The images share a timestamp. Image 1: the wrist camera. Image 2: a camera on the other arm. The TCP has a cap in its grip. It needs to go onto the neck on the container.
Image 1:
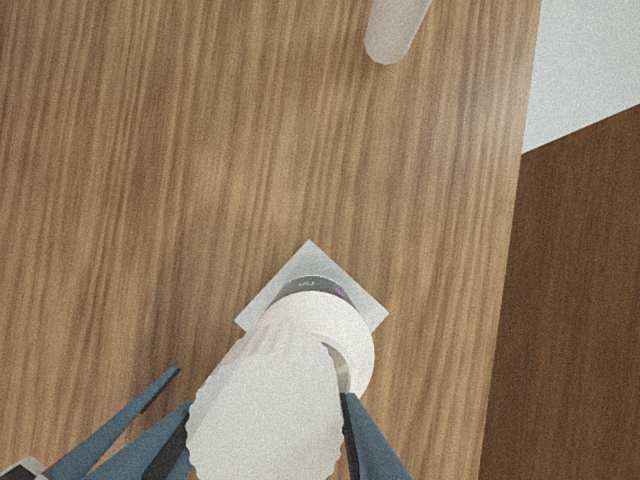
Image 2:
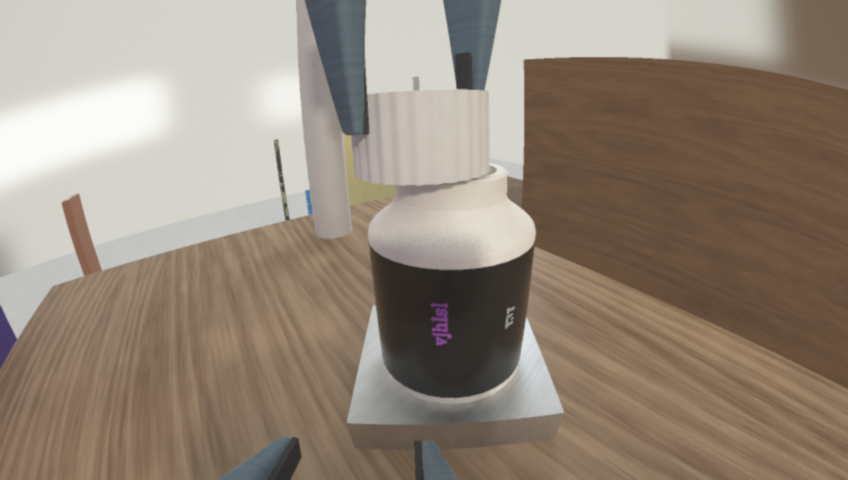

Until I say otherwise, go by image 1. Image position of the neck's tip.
(310, 381)
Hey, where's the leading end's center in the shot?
(278, 379)
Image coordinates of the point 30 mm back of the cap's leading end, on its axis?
(266, 429)
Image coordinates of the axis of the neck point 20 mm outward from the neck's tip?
(309, 410)
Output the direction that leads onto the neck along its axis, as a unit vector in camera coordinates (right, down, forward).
[-0.02, 0.01, 1.00]
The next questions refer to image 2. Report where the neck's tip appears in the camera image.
(450, 169)
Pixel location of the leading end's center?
(422, 169)
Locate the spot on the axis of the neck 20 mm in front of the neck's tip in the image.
(449, 123)
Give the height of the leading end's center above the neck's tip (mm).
2 mm
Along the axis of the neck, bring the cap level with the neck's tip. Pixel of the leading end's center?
(422, 174)
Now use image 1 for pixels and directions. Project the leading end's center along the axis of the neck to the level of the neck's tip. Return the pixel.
(279, 377)
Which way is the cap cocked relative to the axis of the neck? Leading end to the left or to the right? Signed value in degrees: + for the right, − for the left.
0
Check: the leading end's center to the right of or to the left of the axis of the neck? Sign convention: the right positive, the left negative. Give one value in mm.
-15
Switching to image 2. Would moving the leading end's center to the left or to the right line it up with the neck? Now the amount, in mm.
right, 12 mm
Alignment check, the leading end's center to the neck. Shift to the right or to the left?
right
